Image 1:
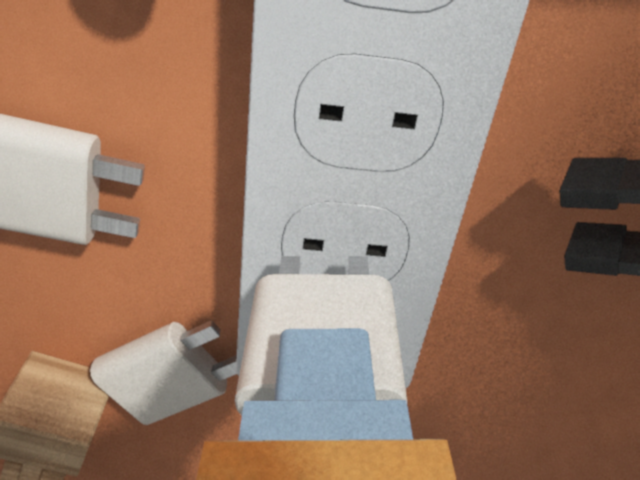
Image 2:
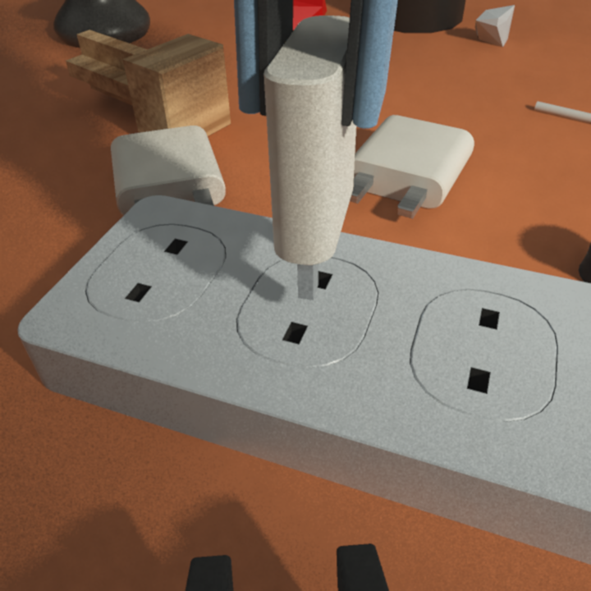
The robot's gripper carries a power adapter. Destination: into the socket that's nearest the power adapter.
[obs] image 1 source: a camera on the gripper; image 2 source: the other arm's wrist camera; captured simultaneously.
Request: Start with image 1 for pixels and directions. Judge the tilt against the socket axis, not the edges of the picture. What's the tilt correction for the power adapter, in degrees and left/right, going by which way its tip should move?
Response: 2° left
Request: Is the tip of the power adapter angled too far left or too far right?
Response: Too far right
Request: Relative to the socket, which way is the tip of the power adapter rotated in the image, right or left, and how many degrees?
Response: Right, 2 degrees
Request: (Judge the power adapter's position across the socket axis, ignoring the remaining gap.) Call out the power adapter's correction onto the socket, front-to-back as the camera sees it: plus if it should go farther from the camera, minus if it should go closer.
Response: +1.0 mm
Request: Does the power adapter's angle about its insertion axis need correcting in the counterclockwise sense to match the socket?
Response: No.
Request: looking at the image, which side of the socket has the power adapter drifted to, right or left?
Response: left
